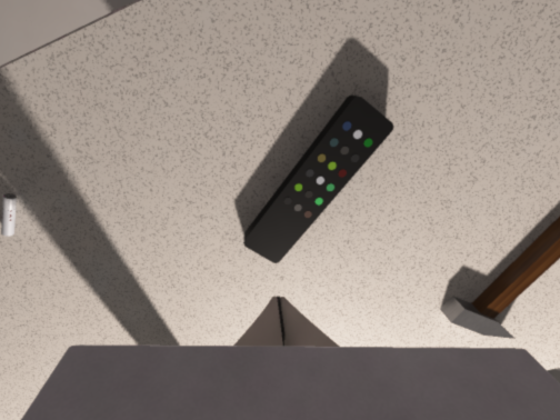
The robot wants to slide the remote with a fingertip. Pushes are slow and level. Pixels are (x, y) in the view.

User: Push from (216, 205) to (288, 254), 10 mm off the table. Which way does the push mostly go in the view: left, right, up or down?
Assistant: right

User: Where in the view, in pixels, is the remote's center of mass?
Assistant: (309, 187)

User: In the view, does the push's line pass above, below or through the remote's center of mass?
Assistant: Below it

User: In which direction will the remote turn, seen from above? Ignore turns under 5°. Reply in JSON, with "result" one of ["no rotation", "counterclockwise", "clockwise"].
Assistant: {"result": "counterclockwise"}
